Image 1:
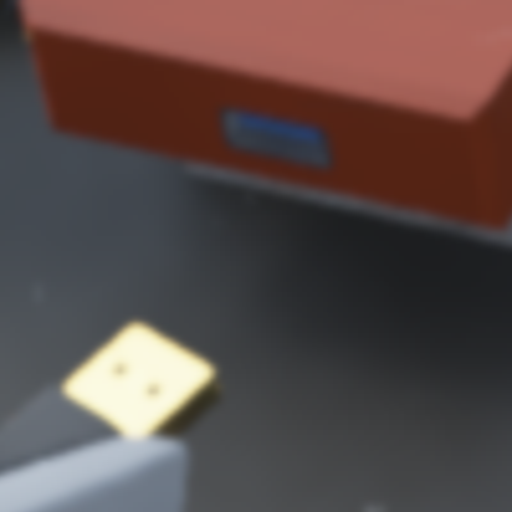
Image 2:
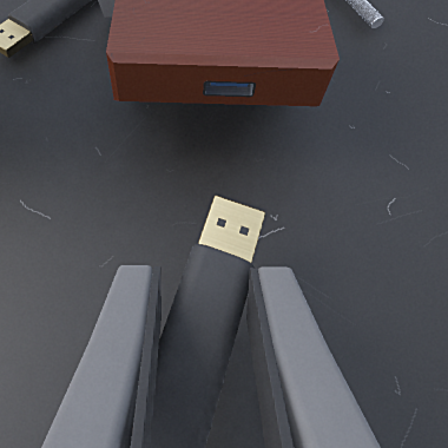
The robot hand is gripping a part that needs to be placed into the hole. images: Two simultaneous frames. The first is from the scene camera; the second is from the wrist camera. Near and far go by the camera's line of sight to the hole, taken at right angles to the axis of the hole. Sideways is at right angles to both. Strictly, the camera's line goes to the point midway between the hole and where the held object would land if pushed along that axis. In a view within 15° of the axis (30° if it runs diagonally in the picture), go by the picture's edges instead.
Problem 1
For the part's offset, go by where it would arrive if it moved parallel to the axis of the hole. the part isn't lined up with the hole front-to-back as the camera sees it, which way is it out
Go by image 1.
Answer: back, away from the camera
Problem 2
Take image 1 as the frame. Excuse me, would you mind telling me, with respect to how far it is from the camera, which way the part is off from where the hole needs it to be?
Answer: Too far from the camera
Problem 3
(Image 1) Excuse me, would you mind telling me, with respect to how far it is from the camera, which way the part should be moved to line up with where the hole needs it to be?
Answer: Nearer the camera
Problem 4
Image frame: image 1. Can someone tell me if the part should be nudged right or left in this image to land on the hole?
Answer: It should be nudged left.
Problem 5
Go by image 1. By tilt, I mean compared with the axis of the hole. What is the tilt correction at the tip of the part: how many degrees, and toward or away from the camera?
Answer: 17° away from the camera
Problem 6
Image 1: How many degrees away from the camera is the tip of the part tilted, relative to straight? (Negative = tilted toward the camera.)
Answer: -17°
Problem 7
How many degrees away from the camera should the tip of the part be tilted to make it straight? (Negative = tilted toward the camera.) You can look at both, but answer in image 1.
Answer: 17°
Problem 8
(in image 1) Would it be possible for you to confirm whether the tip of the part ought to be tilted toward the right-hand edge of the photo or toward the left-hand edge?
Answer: It ought to be tilted toward the left-hand edge.
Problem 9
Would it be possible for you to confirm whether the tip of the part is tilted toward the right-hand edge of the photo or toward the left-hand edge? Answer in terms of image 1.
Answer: It is tilted toward the right-hand edge.
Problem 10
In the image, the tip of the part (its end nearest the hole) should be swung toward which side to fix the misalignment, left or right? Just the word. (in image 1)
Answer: left
